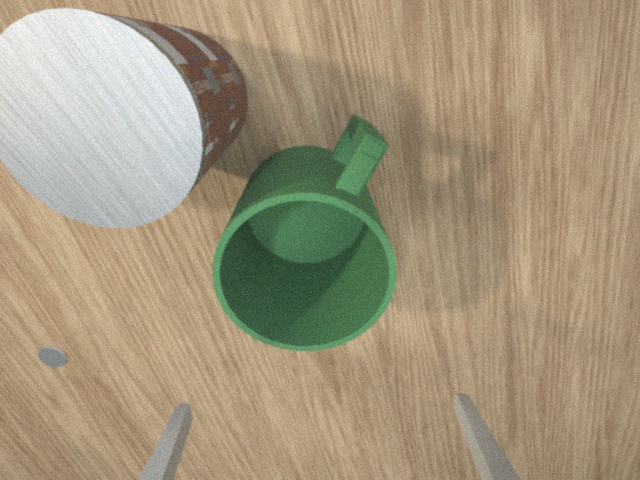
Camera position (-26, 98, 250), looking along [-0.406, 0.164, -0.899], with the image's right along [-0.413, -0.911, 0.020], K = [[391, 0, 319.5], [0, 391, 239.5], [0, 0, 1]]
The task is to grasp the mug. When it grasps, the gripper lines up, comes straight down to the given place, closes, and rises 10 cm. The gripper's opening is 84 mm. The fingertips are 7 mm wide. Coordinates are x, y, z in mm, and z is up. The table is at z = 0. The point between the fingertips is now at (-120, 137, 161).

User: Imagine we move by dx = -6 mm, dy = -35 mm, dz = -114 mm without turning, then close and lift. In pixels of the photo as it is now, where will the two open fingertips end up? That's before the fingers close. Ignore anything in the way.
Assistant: (303, 231) and (450, 227)

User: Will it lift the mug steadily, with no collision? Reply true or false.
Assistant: true
